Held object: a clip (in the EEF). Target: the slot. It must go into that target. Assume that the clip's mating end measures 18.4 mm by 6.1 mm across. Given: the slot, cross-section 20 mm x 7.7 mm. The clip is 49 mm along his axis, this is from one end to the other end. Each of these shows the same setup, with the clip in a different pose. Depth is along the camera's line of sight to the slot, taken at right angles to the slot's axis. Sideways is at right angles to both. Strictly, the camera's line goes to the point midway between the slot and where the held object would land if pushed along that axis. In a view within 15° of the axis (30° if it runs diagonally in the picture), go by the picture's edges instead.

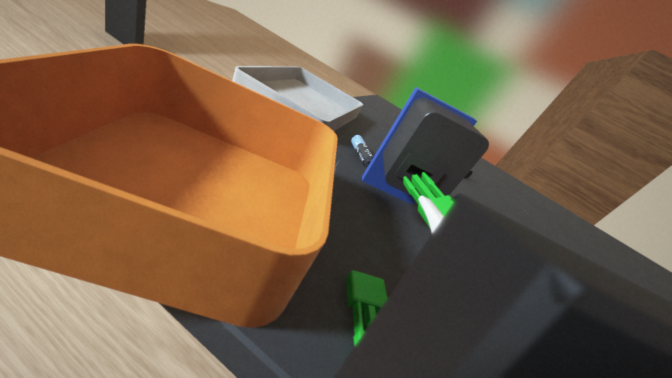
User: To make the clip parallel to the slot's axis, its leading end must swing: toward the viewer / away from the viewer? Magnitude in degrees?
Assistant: Away, 14°

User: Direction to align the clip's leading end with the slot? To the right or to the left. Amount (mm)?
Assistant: Right, 5.1 mm

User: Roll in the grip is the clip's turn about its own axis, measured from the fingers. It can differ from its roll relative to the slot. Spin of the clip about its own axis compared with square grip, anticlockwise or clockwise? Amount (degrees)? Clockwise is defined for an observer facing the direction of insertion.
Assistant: Anticlockwise, 32°
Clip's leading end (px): (413, 177)
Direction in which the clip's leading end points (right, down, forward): [-0.21, -0.60, 0.77]
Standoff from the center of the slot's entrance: 4.9 mm

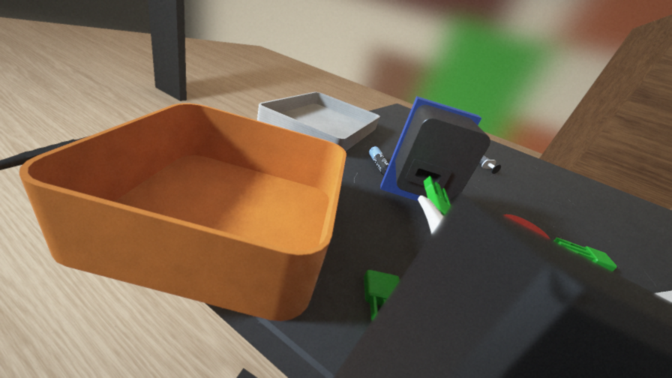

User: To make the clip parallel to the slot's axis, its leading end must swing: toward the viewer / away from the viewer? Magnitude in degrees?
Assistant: 0°

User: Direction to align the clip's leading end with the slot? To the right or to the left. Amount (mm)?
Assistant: Left, 2.3 mm

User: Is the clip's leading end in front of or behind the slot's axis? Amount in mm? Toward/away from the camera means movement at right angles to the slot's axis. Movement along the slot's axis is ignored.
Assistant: Behind, 1.8 mm

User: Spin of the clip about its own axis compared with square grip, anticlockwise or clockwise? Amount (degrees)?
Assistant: Clockwise, 14°
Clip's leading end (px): (434, 185)
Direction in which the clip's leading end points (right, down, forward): [0.17, -0.48, 0.86]
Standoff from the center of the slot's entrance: 15.2 mm

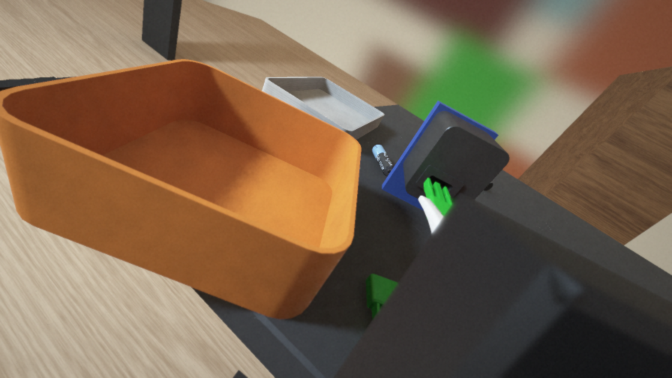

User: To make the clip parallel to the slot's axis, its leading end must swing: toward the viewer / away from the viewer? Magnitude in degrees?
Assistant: 0°

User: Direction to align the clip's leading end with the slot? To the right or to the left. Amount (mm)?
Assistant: Right, 3.5 mm

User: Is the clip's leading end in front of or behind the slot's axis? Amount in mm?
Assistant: In front, 4.0 mm

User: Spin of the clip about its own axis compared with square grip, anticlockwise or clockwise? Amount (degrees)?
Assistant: 0°
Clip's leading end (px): (435, 185)
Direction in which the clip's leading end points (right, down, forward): [0.19, -0.48, 0.86]
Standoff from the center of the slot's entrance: 7.3 mm

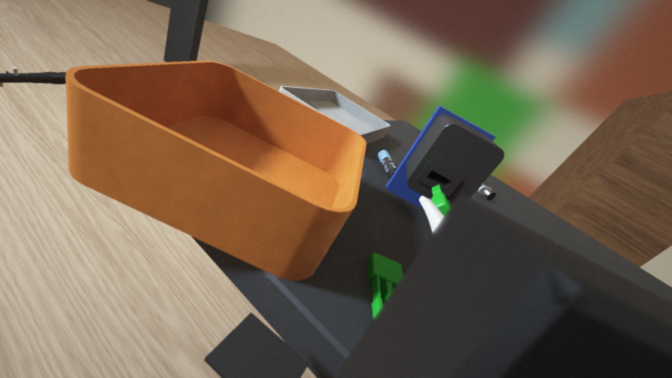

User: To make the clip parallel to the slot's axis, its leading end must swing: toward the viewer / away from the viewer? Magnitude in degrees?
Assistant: Toward, 8°

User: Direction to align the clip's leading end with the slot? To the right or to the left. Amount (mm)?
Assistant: Right, 3.0 mm

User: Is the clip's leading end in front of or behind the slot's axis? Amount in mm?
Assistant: Behind, 2.9 mm

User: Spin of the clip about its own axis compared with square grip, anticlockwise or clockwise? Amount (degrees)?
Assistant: Clockwise, 30°
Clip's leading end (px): (440, 195)
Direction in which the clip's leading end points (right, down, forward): [0.28, -0.29, 0.92]
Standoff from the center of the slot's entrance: 24.0 mm

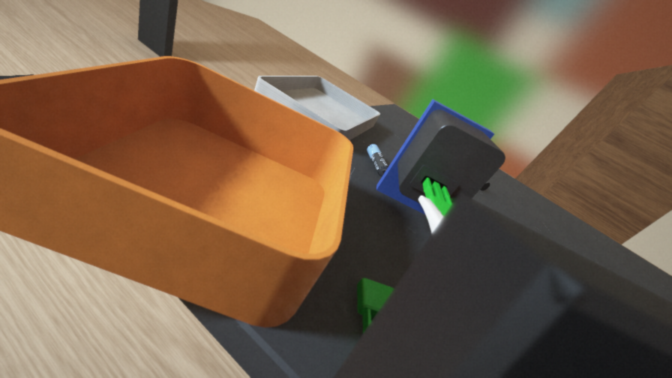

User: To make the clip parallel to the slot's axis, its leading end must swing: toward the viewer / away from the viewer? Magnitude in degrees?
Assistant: 0°

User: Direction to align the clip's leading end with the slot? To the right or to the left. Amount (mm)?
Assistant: 0.0 mm

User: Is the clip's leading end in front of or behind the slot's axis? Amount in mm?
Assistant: 0.0 mm

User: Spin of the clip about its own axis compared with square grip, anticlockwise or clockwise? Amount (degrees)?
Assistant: 0°
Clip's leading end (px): (434, 185)
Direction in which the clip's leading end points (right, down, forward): [0.17, -0.48, 0.86]
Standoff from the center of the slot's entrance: 1.2 mm

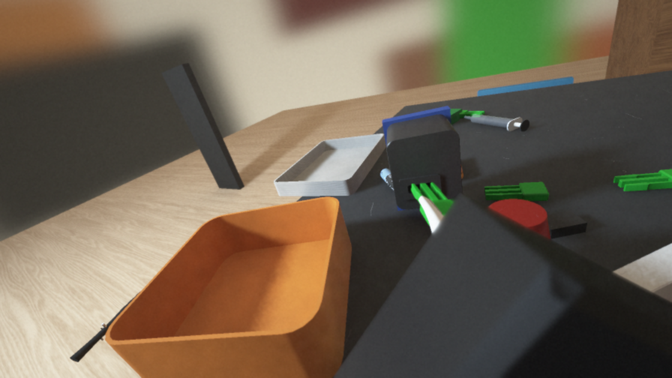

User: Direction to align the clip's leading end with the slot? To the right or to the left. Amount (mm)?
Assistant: Left, 1.6 mm

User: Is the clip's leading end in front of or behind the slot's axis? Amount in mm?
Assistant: In front, 6.9 mm

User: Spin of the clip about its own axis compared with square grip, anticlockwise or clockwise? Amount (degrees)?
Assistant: Anticlockwise, 29°
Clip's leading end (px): (422, 186)
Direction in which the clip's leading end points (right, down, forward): [-0.03, -0.43, 0.90]
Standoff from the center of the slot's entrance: 11.0 mm

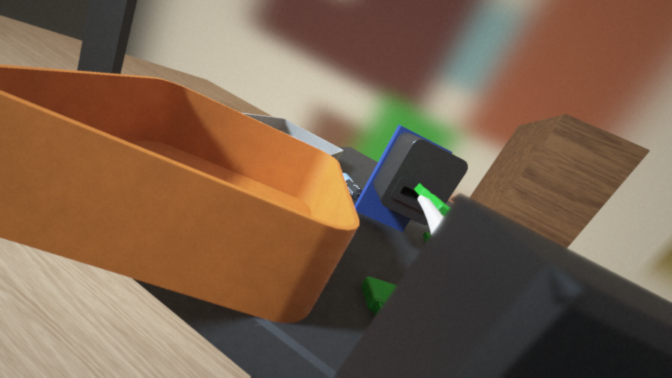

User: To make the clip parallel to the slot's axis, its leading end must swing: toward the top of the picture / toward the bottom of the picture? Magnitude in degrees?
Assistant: Down, 1°

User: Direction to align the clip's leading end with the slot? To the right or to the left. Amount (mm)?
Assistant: Left, 3.9 mm

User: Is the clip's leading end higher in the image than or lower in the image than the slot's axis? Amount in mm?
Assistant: Higher, 7.7 mm

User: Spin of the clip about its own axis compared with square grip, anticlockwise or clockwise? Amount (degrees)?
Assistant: Clockwise, 12°
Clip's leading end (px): (424, 192)
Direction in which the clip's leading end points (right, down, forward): [0.00, -0.32, 0.95]
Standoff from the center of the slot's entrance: 17.8 mm

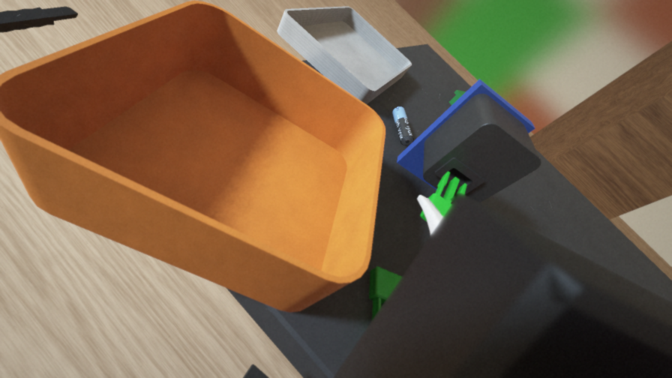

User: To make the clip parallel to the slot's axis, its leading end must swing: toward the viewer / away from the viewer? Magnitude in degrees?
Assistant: Toward, 6°

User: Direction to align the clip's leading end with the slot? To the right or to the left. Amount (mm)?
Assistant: Right, 3.4 mm

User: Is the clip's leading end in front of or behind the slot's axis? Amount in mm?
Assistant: In front, 3.5 mm

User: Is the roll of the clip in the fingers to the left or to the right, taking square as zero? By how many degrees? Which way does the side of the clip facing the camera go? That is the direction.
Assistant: 0°
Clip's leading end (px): (454, 180)
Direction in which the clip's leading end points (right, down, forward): [0.51, -0.58, 0.64]
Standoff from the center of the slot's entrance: 7.3 mm
